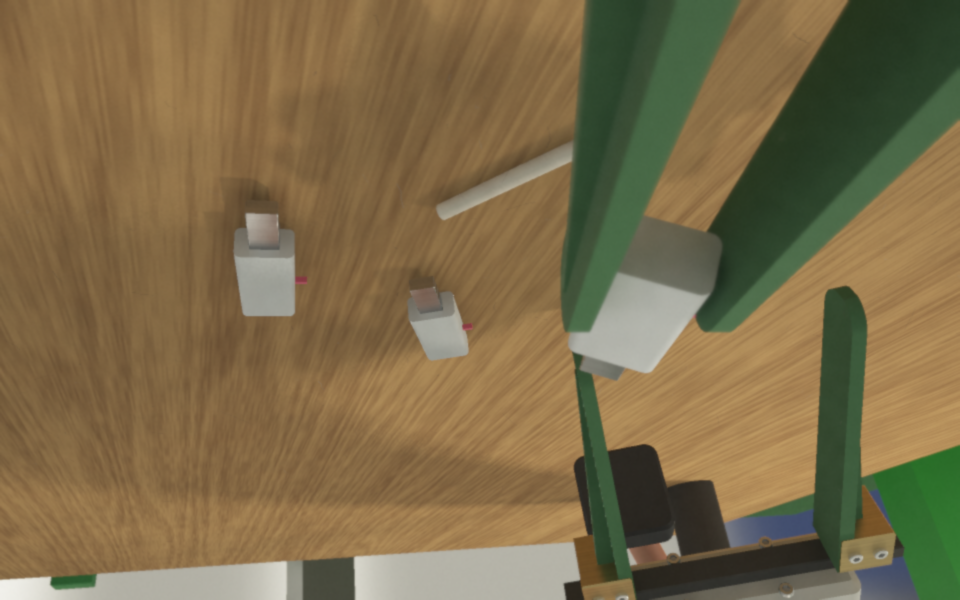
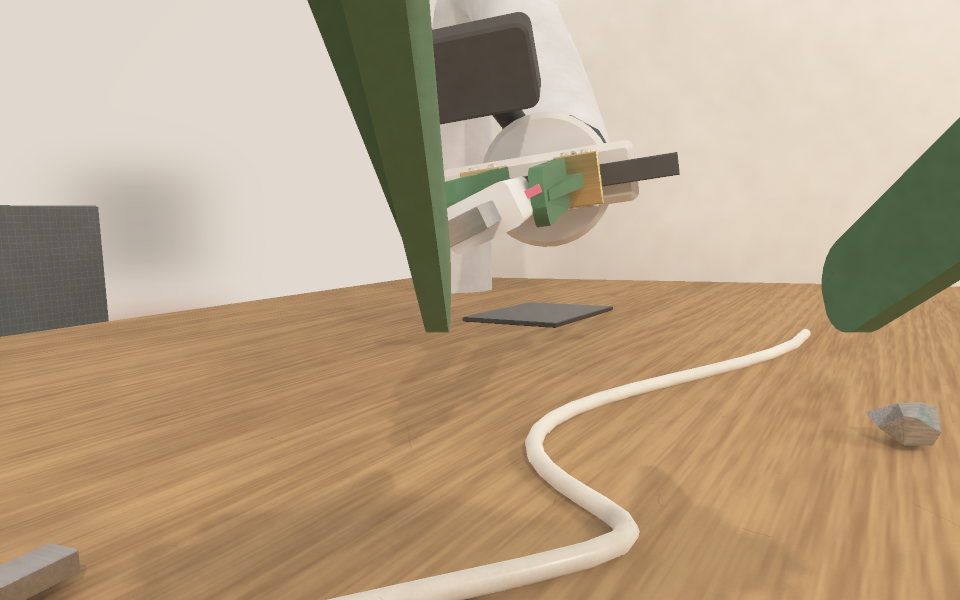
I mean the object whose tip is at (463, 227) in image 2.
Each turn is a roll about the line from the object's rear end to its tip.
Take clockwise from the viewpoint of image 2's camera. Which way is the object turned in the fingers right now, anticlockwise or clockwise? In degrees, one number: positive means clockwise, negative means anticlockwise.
-17.8
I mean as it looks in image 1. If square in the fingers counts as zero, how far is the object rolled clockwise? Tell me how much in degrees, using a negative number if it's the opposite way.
+17.8
